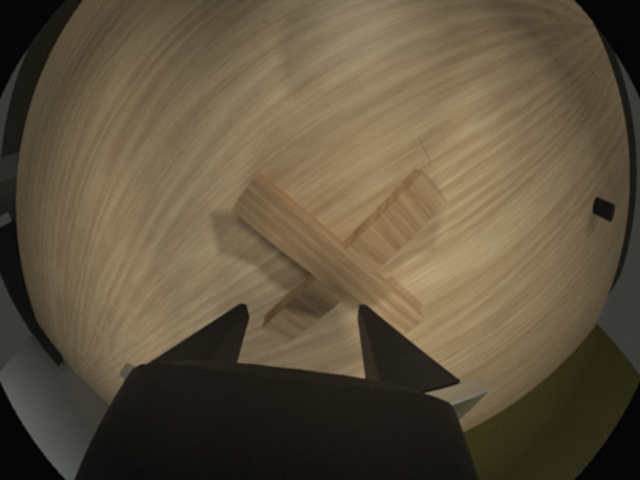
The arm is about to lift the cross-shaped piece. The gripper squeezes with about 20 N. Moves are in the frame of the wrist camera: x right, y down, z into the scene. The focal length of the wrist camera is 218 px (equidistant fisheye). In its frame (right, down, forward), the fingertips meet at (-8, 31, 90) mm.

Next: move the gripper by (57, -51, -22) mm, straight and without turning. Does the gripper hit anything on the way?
No.

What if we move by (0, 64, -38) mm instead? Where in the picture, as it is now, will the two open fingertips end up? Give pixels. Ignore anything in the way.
(244, 463) and (360, 469)

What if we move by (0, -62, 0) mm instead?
(247, 171) and (358, 167)

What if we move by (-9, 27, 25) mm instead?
(249, 338) and (332, 341)
